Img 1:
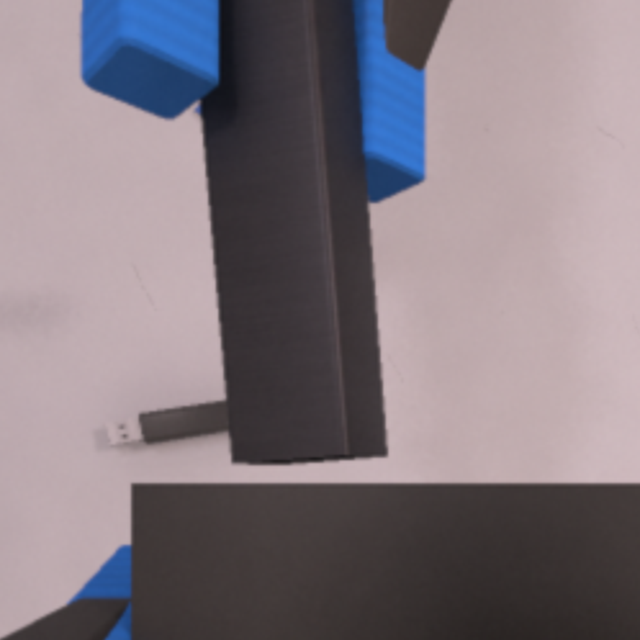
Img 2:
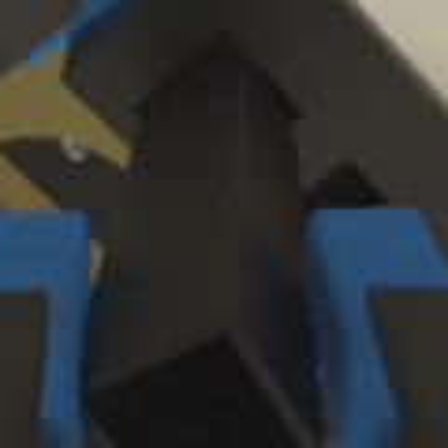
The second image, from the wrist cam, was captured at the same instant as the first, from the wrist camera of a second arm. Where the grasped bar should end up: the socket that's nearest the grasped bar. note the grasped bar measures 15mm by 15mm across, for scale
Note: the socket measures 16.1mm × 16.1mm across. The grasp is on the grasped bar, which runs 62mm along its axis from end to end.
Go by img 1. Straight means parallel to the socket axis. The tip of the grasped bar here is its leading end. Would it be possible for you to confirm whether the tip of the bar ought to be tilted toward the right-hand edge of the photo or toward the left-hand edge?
It ought to be tilted toward the left-hand edge.
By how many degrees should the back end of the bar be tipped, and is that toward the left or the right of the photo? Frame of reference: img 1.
5°, toward the right.
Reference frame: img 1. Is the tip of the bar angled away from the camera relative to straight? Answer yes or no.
yes
